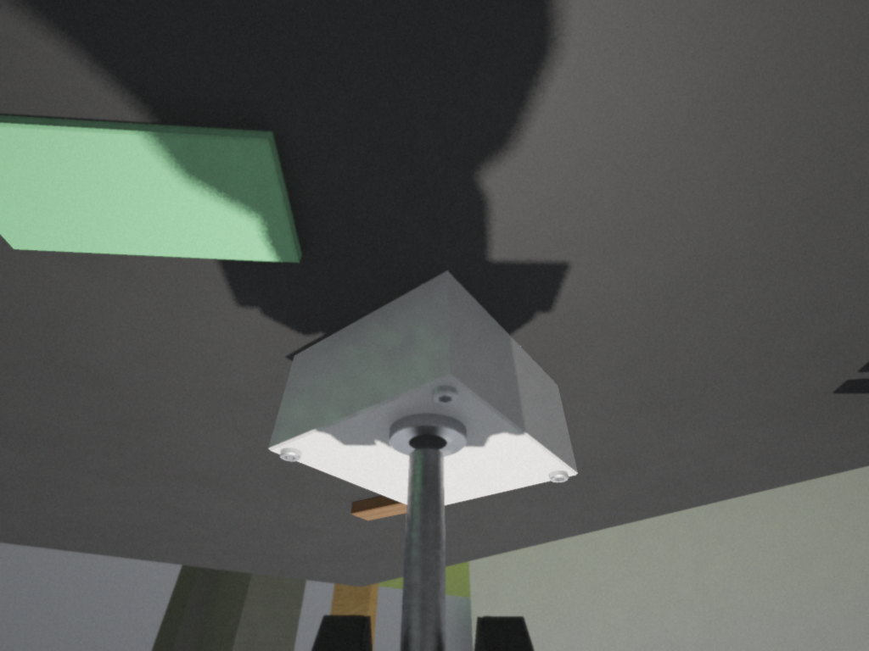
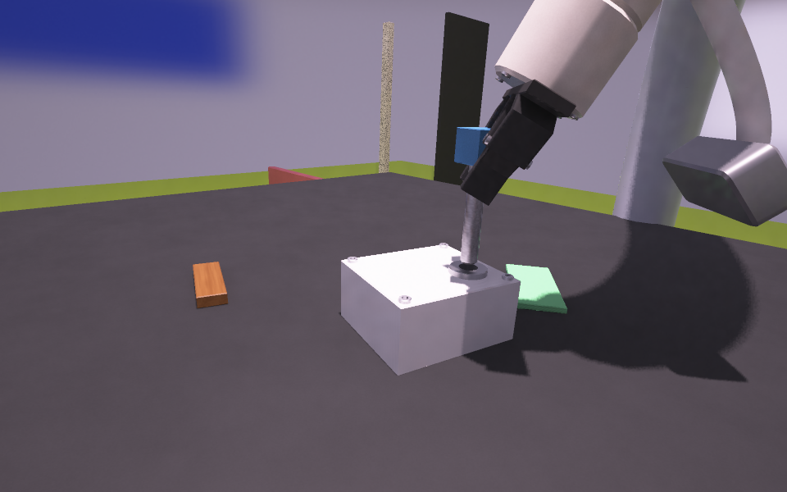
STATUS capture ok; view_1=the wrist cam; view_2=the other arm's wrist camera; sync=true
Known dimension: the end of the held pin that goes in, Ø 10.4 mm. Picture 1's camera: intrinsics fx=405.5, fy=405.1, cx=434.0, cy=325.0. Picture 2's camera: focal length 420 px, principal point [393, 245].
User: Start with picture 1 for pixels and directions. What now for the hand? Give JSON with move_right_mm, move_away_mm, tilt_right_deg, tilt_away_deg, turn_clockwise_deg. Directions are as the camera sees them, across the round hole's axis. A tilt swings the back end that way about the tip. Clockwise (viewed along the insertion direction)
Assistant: {"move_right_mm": 0.3, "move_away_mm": 0.0, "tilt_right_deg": 0, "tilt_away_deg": 0, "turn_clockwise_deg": 0}
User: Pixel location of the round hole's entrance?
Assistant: [427, 443]
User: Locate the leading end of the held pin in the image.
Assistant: [426, 450]
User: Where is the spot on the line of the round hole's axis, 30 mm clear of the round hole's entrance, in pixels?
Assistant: [426, 554]
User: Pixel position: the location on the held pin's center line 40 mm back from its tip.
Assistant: [423, 615]
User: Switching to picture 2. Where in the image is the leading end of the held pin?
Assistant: [468, 262]
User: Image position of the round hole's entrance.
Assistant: [468, 266]
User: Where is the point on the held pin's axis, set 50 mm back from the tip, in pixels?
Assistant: [476, 180]
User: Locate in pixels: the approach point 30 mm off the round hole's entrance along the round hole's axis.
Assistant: [473, 219]
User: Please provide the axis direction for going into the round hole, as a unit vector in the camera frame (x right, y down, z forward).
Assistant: [-0.04, 0.95, 0.31]
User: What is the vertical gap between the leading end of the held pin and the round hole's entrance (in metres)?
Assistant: 0.0025 m
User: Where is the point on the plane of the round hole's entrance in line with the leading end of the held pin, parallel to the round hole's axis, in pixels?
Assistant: [468, 266]
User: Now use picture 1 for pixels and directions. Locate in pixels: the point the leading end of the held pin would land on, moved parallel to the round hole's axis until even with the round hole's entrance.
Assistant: [426, 443]
